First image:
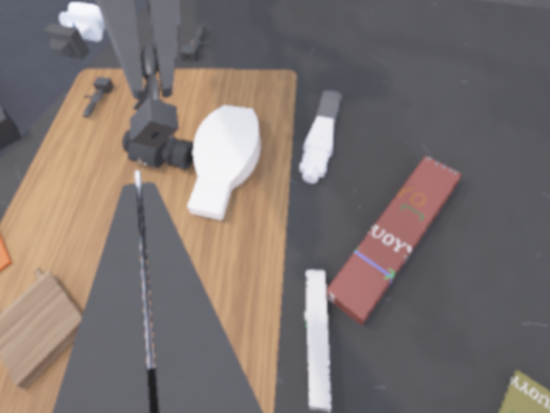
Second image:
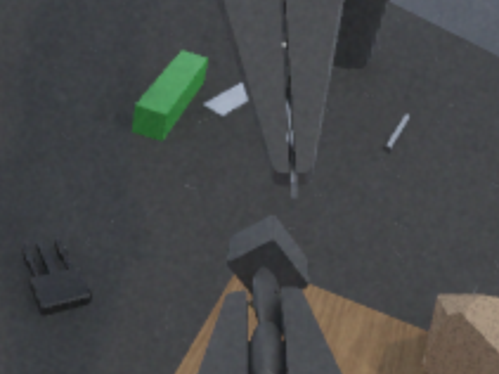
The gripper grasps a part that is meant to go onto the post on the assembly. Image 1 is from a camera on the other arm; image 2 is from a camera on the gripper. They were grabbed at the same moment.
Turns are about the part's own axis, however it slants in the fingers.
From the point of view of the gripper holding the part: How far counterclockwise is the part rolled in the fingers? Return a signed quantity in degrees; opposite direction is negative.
30
